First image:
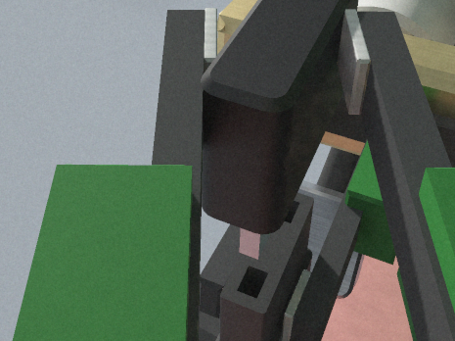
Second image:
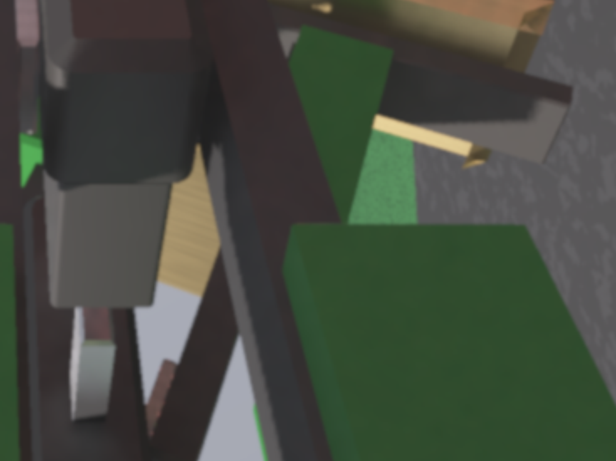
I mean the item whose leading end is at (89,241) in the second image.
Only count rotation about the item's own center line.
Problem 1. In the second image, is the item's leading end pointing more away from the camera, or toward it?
Toward

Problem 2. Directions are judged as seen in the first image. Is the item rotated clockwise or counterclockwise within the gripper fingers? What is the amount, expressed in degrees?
24° clockwise

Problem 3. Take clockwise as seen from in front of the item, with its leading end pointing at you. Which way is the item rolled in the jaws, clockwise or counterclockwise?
Counterclockwise

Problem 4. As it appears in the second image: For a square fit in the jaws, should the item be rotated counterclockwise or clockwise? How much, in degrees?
24° clockwise

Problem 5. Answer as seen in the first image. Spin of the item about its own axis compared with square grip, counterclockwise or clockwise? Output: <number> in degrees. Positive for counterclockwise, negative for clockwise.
-24
